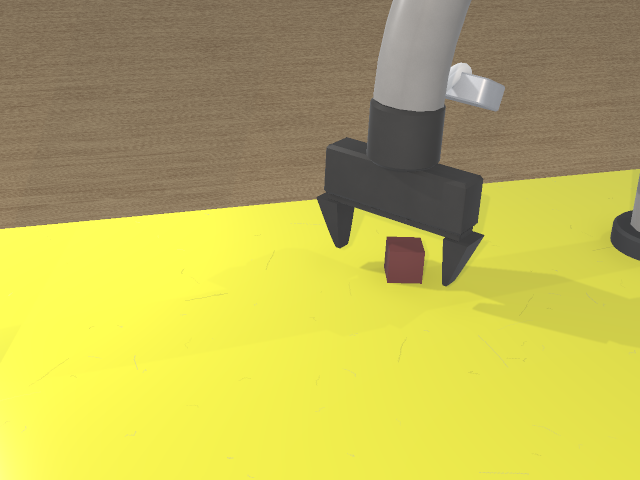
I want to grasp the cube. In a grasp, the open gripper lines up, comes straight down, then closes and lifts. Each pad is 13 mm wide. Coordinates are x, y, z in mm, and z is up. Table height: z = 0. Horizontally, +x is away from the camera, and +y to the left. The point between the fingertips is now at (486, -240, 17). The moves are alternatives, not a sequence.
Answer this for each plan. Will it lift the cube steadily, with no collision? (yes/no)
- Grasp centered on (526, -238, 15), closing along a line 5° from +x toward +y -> yes
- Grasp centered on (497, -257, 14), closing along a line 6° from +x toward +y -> yes
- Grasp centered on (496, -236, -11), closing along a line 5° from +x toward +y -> no
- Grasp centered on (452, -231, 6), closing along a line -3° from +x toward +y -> no
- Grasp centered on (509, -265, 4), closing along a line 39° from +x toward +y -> no
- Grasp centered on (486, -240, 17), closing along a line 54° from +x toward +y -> no
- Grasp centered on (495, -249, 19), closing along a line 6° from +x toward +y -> yes
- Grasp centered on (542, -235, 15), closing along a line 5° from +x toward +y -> no
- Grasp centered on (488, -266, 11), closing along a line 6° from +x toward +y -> yes
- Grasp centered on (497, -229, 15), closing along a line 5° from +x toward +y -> yes
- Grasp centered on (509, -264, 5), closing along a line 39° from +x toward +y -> no
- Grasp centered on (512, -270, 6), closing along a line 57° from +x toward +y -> no
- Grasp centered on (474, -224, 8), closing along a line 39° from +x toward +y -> no
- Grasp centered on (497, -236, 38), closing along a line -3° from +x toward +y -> no
